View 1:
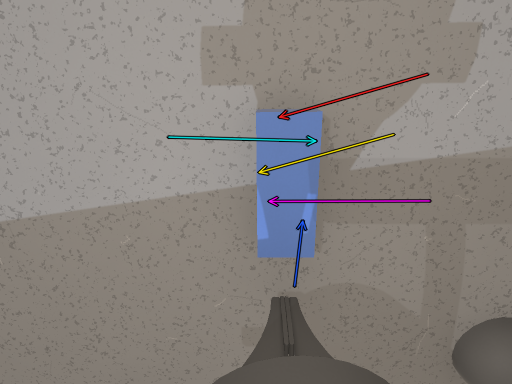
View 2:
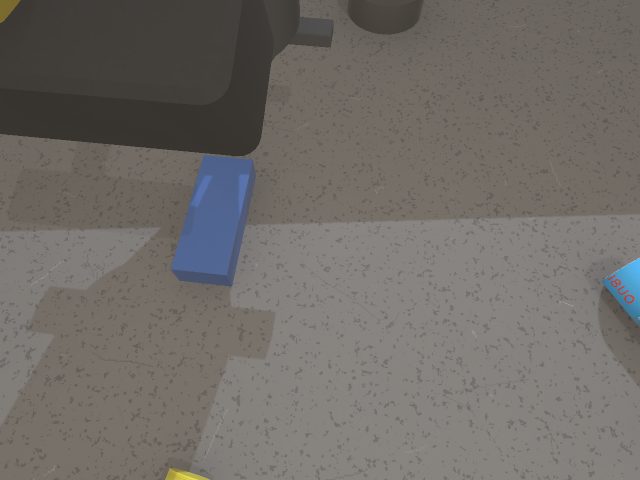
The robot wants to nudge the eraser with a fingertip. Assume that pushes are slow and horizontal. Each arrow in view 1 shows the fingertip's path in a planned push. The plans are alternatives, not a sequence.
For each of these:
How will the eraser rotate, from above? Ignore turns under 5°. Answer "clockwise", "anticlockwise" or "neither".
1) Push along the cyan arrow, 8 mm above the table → clockwise
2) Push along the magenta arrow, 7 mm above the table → clockwise
